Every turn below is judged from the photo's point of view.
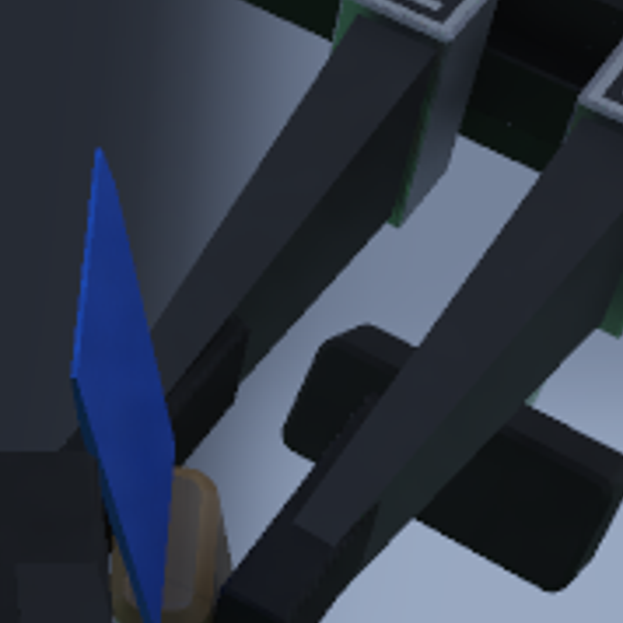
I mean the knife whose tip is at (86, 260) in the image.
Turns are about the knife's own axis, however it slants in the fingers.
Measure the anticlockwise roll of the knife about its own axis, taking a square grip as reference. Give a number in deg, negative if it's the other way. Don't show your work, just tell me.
28
